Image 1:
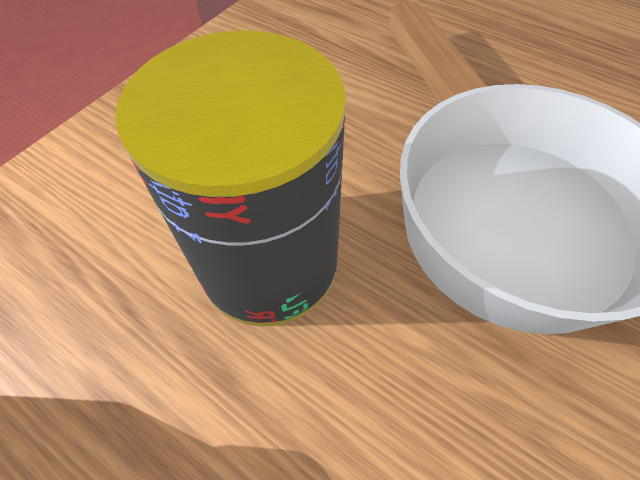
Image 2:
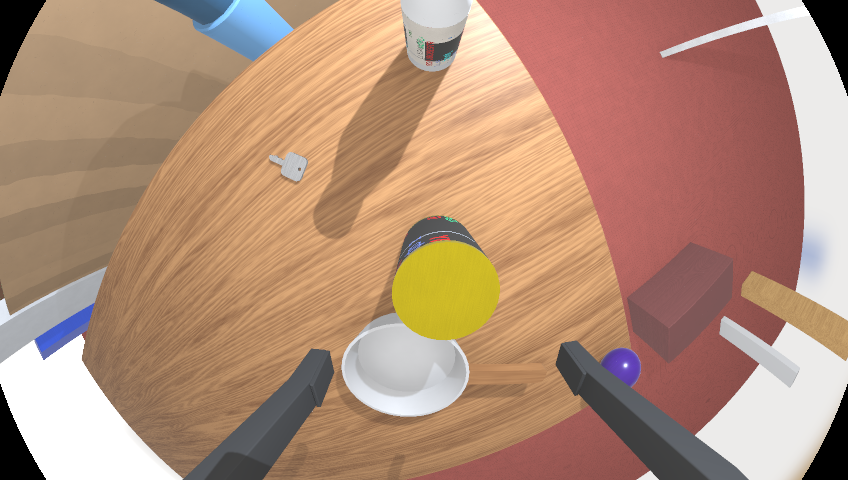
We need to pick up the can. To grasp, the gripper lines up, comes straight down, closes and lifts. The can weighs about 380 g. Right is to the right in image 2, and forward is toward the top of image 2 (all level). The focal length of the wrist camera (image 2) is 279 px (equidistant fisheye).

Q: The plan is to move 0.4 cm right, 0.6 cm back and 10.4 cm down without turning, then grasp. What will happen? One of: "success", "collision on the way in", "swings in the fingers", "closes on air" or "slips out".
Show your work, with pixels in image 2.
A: Open fingertips: (378, 282) and (504, 280)
Their height above the table: 8.6 cm
Way in: clear.
The fingers overlap it by 2.4 cm from their tips.
Width at the pads: 7.3 cm
Once gripped, the pads press on it head-on.
Weight: about 380 g
Center of mass: (441, 267), 0.1 cm horizontally from the middle of where it's gripped
The pads can hold that.
Answer: success

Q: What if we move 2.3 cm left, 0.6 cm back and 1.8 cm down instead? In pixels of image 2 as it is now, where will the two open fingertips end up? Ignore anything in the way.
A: (301, 344) and (498, 346)

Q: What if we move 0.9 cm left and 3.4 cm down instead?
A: (334, 320) and (517, 318)

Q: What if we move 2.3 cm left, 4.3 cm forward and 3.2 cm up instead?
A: (212, 298) and (564, 302)

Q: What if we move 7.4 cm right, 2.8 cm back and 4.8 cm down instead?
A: (482, 349) and (610, 332)

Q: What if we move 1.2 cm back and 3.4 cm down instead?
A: (352, 340) and (529, 335)

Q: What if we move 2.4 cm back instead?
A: (341, 399) and (546, 391)

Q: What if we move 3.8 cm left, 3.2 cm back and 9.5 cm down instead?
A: (325, 315) and (450, 316)
